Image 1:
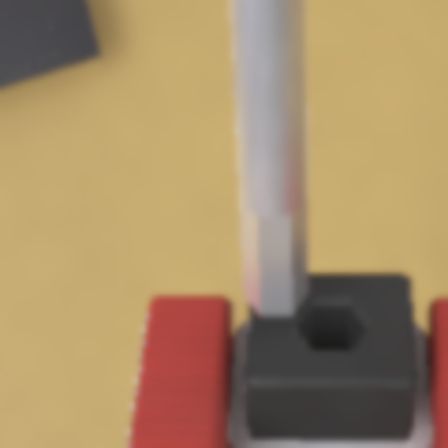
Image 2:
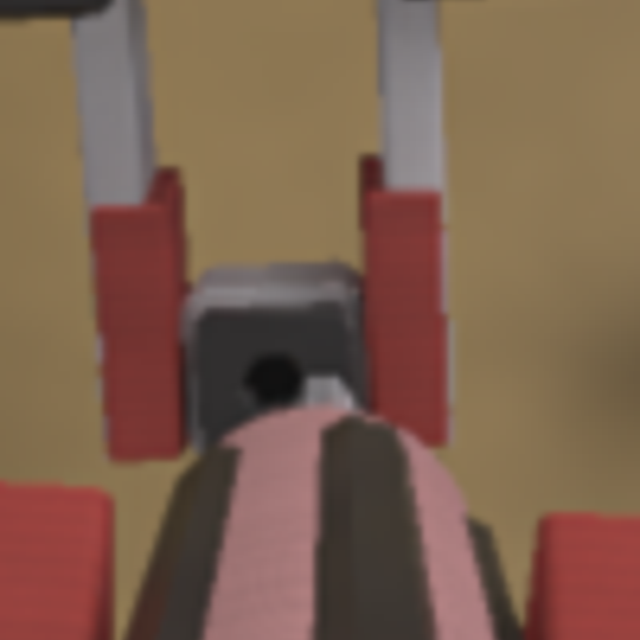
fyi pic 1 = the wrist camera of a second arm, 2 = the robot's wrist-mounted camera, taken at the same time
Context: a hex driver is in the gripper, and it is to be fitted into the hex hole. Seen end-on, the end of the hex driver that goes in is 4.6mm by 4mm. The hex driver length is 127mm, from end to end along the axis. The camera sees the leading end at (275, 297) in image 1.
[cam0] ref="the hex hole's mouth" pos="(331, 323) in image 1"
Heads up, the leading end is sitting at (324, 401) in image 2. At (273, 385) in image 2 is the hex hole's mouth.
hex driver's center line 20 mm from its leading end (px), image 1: (270, 75)
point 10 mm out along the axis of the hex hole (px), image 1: (332, 222)
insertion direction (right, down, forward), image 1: [0.01, 0.70, 0.72]
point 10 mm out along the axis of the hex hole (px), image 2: (270, 405)
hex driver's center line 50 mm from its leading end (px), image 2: (320, 538)
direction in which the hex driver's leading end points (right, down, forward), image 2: [0.03, -0.21, 0.98]
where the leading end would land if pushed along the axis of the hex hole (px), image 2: (324, 399)
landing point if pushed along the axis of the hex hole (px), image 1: (276, 310)

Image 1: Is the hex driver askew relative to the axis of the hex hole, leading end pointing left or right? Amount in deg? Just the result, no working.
0°

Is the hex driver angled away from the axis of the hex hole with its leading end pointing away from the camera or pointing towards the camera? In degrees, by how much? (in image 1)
0°

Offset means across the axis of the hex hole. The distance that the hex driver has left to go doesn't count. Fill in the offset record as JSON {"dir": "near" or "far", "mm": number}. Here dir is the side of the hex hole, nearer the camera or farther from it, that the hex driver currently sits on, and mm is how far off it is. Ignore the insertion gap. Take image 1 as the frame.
{"dir": "far", "mm": 1.4}

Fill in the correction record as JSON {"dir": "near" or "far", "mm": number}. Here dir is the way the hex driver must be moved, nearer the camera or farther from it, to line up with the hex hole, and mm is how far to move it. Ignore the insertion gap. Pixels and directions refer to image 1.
{"dir": "near", "mm": 1.4}
